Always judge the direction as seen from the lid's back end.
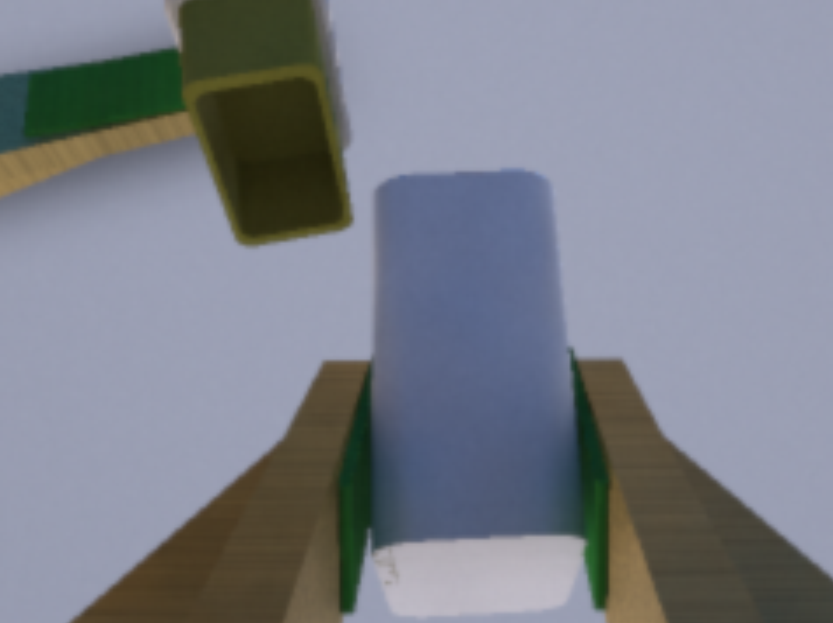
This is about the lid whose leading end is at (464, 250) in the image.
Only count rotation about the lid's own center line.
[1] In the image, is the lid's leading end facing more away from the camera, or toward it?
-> away

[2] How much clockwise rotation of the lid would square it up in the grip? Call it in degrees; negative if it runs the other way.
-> 0
